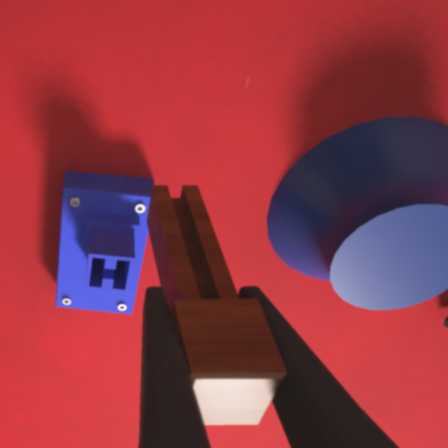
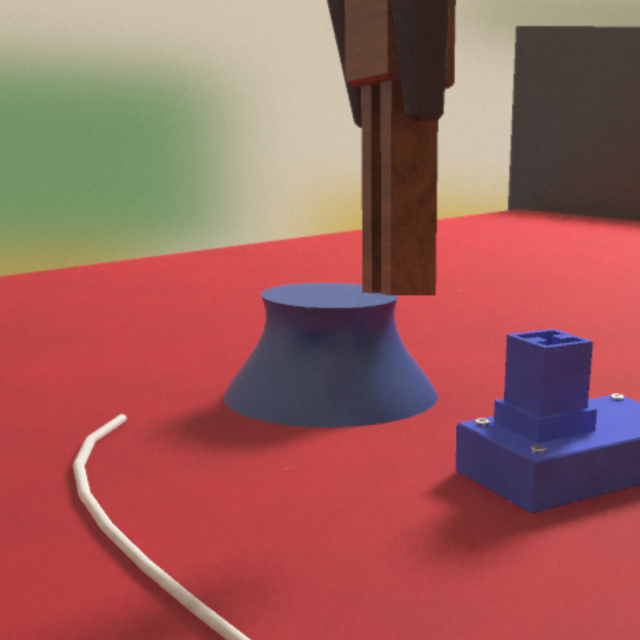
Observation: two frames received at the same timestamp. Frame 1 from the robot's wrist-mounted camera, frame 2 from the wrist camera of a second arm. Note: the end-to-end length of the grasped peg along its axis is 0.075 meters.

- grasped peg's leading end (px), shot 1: (171, 204)
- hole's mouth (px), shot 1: (109, 274)
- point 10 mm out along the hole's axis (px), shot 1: (108, 290)
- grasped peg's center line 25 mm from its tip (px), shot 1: (185, 254)
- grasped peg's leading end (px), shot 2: (399, 294)
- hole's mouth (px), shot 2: (549, 337)
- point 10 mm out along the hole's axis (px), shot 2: (552, 303)
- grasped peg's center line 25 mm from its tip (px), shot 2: (399, 197)
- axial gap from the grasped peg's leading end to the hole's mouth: 12.8 mm
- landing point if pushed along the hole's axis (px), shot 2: (399, 340)
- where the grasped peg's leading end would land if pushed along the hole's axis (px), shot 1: (168, 184)
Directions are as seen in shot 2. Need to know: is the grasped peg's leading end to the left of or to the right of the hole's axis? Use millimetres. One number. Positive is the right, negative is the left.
-42.6
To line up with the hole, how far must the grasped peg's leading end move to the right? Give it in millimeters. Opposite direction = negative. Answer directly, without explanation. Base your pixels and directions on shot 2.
42.6
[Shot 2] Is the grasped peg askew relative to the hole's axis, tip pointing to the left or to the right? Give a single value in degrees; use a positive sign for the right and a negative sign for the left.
1
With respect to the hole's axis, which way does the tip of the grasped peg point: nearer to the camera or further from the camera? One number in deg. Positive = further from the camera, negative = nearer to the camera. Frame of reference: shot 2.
-8
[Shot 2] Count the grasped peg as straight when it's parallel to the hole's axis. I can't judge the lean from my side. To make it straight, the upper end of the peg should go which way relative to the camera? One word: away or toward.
toward
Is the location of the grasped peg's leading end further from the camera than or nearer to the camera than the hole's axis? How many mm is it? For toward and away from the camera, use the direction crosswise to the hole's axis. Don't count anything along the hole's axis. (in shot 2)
11.2 mm nearer
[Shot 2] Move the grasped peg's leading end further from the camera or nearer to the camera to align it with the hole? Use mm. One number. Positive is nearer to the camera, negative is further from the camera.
-11.2
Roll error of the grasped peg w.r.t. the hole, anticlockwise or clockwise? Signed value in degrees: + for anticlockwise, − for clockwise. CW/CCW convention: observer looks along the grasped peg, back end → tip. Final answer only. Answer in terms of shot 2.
2
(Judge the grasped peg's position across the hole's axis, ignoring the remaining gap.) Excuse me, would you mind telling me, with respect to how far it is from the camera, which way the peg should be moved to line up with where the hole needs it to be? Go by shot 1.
Farther from the camera
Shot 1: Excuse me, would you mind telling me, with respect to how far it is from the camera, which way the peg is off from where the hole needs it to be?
Too near the camera
